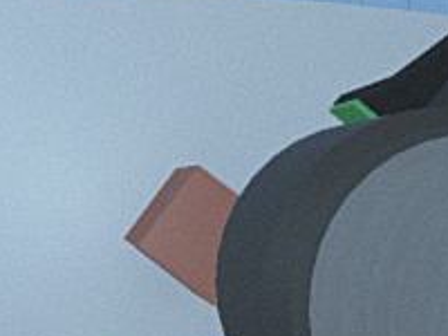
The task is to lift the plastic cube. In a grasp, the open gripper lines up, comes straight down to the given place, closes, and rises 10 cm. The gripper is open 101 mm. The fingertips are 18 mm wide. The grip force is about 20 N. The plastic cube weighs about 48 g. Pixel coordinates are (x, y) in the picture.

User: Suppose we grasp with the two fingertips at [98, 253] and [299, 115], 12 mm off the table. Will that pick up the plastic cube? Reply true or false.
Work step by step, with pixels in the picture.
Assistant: Way in: clear.
The fingers overlap it by 26 mm from their tips.
Width at the pads: 37 mm
Once gripped, the pads press on it head-on.
Weight: about 48 g
Center of mass: [196, 233], 15 mm horizontally from the middle of where it's gripped
The pads can hold that.
Answer: true
